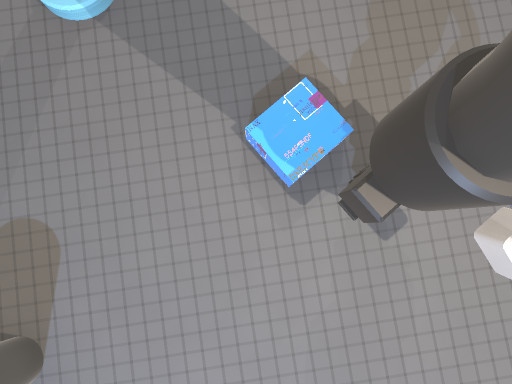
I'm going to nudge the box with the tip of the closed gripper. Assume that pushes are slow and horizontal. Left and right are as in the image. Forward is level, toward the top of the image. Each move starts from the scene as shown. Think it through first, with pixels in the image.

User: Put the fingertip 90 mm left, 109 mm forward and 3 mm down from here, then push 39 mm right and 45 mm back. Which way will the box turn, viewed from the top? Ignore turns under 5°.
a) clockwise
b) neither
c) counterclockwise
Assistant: Center of mass: (296, 134)
Path: (275, 78) to (312, 119)
Looking along the push, its line passes 25 mm left of the center of mass.
Pushing on the left turns it clockwise.
Answer: a

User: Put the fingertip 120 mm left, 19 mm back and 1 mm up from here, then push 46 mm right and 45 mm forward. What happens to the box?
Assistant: Center of mass: (296, 134)
Path: (246, 198) to (291, 154)
Looking along the push, its line passes 11 mm right of the center of mass.
Pushing on the right turns it counterclockwise.
Answer: It slides, and turns counterclockwise by about 5° (seen from above).

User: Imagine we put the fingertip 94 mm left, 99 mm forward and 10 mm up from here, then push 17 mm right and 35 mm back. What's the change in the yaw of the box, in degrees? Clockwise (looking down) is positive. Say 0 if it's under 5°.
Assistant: Center of mass: (296, 134)
Path: (272, 81) to (289, 115)
Looking along the push, its line passes 1 mm left of the center of mass.
That leaves almost no lever to turn it.
Answer: 0

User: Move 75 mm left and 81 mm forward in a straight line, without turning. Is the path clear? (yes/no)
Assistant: Path of the gripper's tip: (364, 179) to (290, 102)
Height above the table: 14 mm to 14 mm
After 36 mm, a finger hits the box at (344, 137).
Answer: no

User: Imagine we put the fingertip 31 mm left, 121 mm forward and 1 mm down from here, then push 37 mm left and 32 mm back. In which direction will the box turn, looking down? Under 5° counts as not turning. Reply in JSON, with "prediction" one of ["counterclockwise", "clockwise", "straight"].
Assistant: Center of mass: (296, 134)
Path: (331, 66) to (296, 95)
Looking along the push, its line passes 32 mm right of the center of mass.
Pushing on the right turns it counterclockwise.
Answer: {"prediction": "counterclockwise"}

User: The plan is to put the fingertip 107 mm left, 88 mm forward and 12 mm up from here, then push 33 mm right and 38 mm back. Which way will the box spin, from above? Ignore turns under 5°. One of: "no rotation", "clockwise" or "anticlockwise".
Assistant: Center of mass: (296, 134)
Path: (258, 91) to (292, 128)
Looking along the push, its line passes 1 mm right of the center of mass.
That leaves almost no lever to turn it.
Answer: no rotation

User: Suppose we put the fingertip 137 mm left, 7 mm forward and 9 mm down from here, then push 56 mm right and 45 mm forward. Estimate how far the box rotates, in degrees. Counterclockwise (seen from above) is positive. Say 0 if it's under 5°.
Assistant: Center of mass: (296, 134)
Path: (230, 174) to (284, 132)
Looking along the push, its line passes 12 mm left of the center of mass.
Pushing on the left turns it clockwise.
Answer: -14

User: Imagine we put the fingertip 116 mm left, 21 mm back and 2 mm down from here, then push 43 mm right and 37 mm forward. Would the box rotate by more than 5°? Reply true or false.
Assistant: Center of mass: (296, 134)
Path: (250, 200) to (292, 164)
Looking along the push, its line passes 19 mm right of the center of mass.
Pushing on the right turns it counterclockwise.
Answer: true
